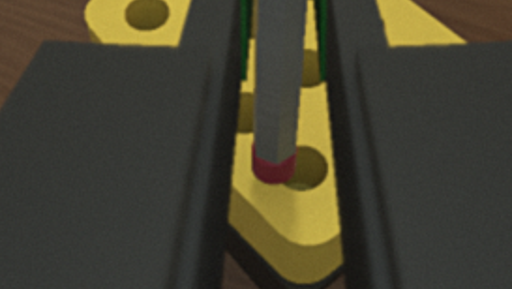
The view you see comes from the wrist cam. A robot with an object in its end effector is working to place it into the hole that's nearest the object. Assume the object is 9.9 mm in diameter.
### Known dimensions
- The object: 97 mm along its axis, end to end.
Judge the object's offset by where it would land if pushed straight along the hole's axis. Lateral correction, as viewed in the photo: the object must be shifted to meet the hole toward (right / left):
Right

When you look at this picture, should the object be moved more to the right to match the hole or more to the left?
right

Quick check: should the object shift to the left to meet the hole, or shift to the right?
It should shift to the right.

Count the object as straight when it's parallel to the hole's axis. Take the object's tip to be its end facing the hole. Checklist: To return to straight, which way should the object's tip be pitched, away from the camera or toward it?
The tip should be pitched 4° away from the camera.

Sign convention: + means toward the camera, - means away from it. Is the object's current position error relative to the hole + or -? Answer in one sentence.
The error is +.

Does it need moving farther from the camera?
Yes.
